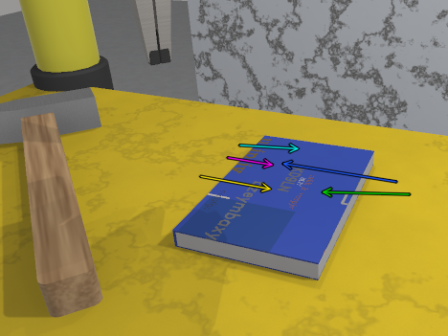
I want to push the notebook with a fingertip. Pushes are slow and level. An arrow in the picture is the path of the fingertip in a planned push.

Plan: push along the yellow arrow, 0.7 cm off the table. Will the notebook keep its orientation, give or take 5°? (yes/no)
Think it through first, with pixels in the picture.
The push goes from [200, 176] to [269, 188].
In the picture, it goes mostly right.
The center of mass is at [286, 193].
The push's line passes through the center of mass.
Pushing right, through the center of mass, slides it with almost no turn.
Answer: yes
